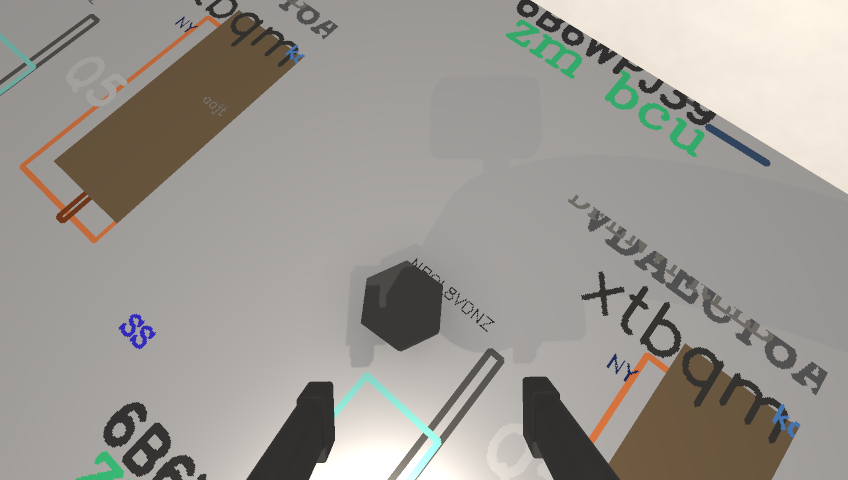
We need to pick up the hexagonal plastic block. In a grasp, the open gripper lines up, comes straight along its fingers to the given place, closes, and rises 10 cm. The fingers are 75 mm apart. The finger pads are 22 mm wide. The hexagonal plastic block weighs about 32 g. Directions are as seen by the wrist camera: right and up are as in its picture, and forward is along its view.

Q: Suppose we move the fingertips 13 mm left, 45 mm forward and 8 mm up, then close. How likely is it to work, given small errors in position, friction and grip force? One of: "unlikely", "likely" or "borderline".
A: borderline

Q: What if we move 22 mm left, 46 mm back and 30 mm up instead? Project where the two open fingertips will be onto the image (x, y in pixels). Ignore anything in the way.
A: [221, 375] and [486, 369]

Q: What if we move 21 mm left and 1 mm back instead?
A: [281, 412] and [470, 408]
